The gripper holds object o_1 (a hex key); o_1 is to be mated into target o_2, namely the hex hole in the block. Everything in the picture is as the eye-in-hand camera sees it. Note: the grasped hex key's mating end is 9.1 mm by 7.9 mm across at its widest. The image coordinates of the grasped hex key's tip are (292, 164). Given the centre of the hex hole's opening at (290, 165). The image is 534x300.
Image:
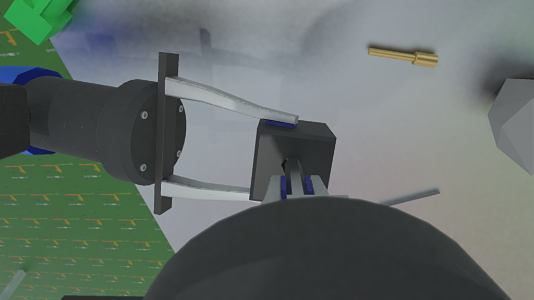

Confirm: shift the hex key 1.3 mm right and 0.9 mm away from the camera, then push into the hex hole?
No. That move goes the wrong way. Twist the hex key 7.2° clockwise, as seen from its rear end. Shift the hex key 1.3 mm left and 0.9 mm away from the camera. Then push it straight in.
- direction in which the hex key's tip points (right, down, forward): [0.02, -0.26, 0.97]
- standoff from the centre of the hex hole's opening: 0.5 mm
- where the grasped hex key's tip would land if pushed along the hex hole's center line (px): (292, 163)
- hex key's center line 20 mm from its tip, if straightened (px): (294, 176)
